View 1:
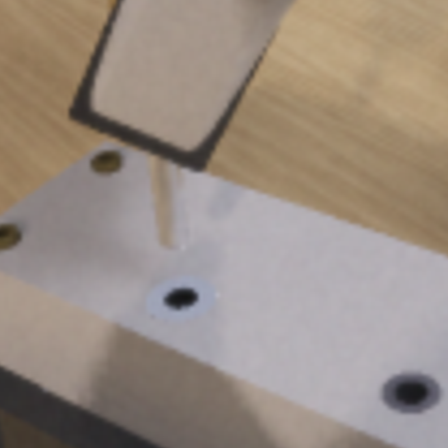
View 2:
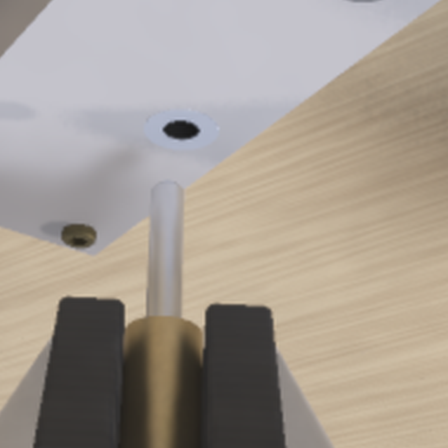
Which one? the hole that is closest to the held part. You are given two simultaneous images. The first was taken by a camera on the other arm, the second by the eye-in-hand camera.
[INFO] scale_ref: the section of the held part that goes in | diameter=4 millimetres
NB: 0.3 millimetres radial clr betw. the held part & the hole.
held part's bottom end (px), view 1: (174, 243)
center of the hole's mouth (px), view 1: (181, 298)
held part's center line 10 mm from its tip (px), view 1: (166, 177)
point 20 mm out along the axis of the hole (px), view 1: (160, 168)
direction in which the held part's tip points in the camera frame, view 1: [0.01, 0.76, 0.65]
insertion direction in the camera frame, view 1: [0.04, 0.76, 0.65]
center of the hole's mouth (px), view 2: (181, 130)
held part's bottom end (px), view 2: (167, 186)
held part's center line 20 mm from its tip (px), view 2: (162, 350)
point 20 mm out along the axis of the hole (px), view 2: (176, 283)
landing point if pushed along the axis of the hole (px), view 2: (170, 129)
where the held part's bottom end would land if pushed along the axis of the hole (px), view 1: (182, 291)
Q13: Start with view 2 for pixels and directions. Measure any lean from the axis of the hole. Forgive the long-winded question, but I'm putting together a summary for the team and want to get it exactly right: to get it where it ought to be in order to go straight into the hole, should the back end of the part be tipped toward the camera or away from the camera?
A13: Away
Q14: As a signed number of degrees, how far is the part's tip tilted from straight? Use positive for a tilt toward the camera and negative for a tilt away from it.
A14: -1.7°
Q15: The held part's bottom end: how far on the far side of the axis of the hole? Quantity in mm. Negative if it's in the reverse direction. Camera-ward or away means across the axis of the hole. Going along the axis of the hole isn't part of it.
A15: 0
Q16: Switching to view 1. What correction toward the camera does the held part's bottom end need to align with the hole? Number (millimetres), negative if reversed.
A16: 1
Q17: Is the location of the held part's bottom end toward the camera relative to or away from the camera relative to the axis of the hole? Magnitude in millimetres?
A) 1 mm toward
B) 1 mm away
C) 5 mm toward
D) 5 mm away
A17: B
